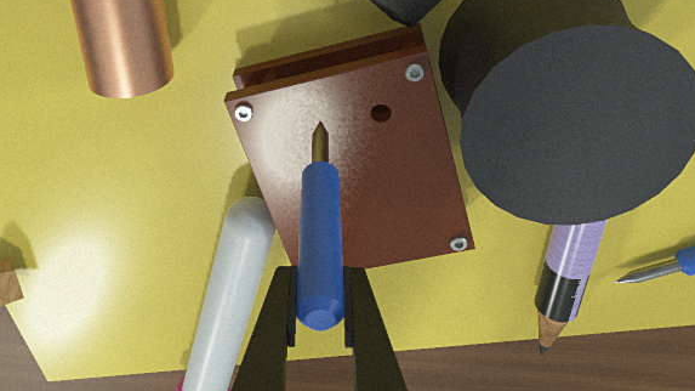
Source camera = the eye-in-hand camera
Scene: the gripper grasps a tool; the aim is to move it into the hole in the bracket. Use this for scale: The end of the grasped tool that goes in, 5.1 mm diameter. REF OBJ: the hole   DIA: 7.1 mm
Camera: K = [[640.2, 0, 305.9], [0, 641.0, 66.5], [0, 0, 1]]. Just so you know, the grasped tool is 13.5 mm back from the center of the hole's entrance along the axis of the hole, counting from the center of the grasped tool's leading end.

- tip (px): (320, 121)
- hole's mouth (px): (380, 113)
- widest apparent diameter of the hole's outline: 21 px
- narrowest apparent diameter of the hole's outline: 18 px
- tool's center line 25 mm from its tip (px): (320, 171)
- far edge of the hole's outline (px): (380, 122)
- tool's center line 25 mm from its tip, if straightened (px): (317, 169)
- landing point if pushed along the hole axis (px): (322, 100)
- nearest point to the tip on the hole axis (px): (382, 135)
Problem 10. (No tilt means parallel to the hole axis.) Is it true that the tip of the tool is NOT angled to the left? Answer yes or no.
no
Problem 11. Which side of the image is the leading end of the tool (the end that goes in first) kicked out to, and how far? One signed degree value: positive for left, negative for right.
2°
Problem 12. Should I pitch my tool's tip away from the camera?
Yes.
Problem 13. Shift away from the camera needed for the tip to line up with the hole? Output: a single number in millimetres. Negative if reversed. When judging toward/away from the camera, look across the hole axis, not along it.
5.1
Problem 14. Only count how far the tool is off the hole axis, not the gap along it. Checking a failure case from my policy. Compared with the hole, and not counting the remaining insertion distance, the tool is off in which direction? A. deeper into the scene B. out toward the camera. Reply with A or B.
B
